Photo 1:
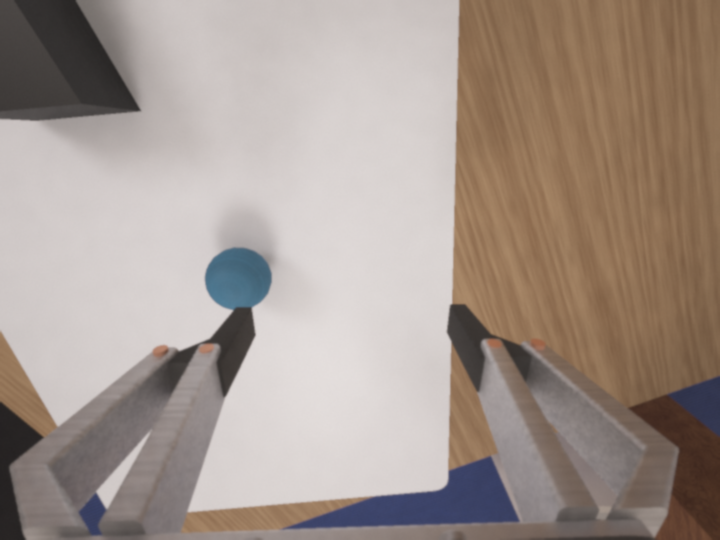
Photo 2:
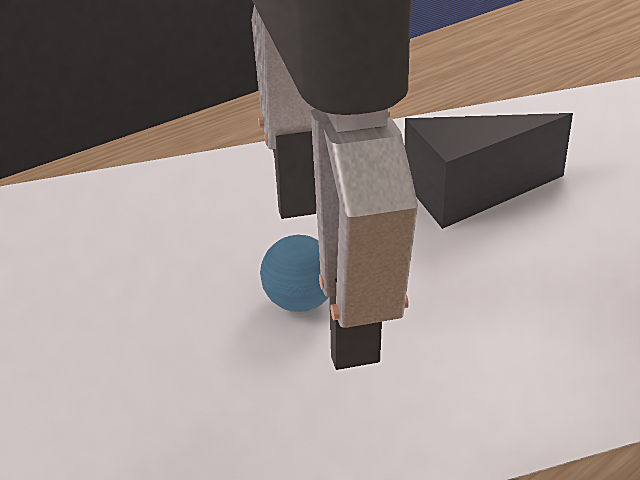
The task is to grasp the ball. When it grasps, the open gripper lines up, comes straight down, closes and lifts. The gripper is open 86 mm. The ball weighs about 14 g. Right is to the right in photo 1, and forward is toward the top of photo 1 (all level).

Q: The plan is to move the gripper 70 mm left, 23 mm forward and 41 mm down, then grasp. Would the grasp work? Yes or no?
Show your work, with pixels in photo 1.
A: Open fingertips: (136, 244) and (300, 242)
Their height above the table: 19 mm
Way in: clear.
The fingers overlap it by 9 mm from their tips.
They only catch its edge, so the first finger pushes it aside.
Answer: No
